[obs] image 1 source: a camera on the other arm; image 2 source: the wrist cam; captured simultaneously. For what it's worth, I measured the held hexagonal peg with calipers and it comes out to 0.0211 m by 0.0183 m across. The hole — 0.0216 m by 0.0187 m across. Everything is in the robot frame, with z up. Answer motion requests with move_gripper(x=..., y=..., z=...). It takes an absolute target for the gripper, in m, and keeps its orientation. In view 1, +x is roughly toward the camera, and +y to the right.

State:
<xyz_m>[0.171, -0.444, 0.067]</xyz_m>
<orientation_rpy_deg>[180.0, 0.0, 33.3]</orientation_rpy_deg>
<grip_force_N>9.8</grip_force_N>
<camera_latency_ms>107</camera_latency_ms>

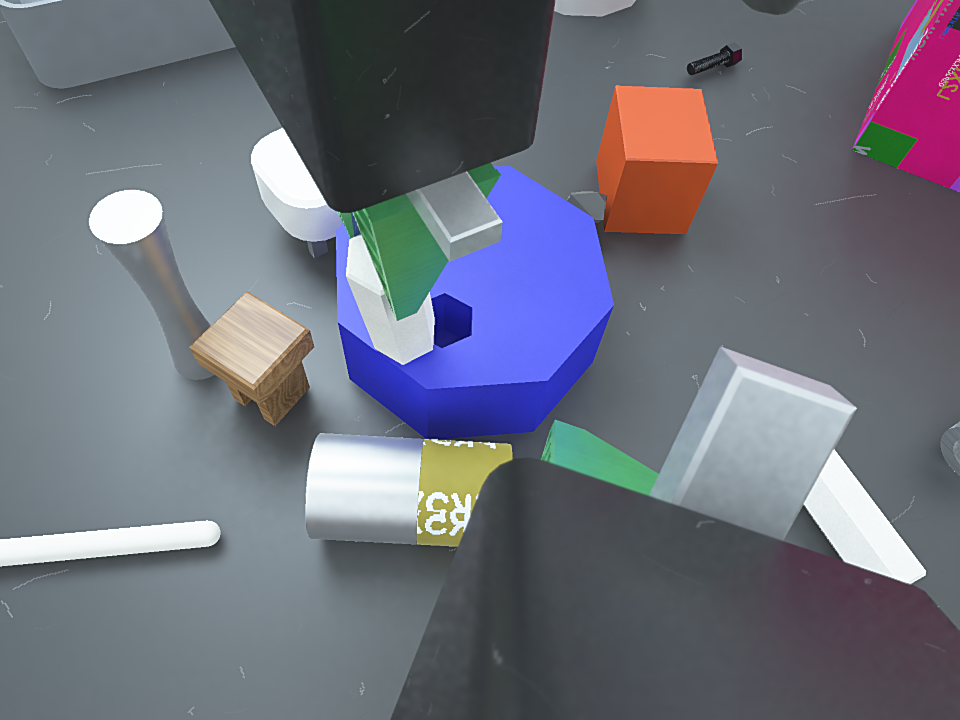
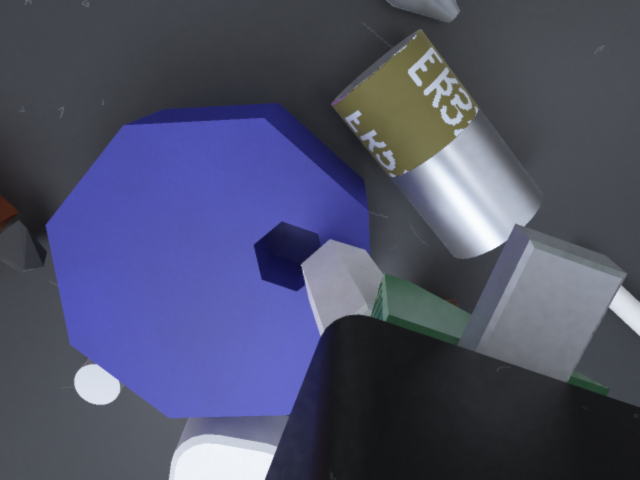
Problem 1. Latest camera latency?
107 ms

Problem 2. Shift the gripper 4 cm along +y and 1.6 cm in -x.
move_gripper(x=0.155, y=-0.404, z=0.067)

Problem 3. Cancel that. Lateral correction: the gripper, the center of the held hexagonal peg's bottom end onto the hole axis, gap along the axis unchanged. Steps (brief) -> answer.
Now at [0.171, -0.444, 0.067]
Move by [-0.008, 0.011, 0.000]
x: 0.171 - 0.008 = 0.163
y: -0.444 + 0.011 = -0.433
z: 0.067 + 0.000 = 0.067
Final answer: move_gripper(x=0.163, y=-0.433, z=0.067)
